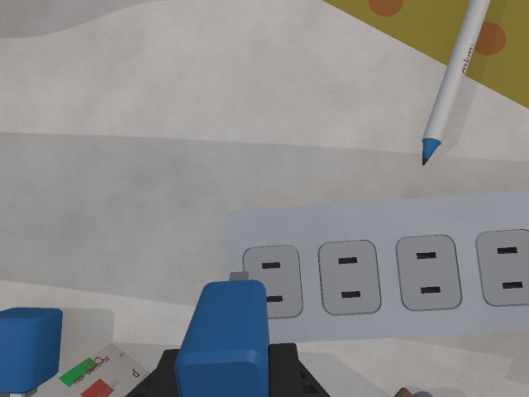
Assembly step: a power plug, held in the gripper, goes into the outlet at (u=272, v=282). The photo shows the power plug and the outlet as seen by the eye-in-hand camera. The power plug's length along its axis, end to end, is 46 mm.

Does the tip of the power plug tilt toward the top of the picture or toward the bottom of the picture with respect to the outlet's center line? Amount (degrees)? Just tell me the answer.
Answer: Up, 21 deg
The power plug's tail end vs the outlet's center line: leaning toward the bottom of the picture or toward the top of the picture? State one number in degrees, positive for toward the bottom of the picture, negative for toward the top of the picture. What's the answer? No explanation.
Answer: 21
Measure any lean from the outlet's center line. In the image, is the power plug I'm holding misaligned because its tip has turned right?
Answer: No
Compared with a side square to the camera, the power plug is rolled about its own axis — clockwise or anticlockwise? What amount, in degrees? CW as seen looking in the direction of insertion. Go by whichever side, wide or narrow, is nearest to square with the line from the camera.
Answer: Anticlockwise, 12 deg
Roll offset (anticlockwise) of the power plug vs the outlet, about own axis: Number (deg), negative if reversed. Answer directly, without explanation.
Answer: -1
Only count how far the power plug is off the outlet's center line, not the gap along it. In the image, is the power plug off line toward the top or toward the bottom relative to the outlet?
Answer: Toward the bottom
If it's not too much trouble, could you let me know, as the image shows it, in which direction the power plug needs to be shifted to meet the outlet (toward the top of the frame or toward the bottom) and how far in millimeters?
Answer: Toward the top of the frame, 1.3 mm
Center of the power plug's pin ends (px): x=241, y=288
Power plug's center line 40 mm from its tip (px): x=227, y=386
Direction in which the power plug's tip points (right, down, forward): [0.00, -0.26, 0.96]
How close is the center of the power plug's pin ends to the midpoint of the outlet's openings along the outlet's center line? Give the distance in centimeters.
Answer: Can't tell exactly when looking along the axis: probably 0.30 to 1.50 cm. A look from the side would help.
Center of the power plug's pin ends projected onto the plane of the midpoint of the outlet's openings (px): x=243, y=285
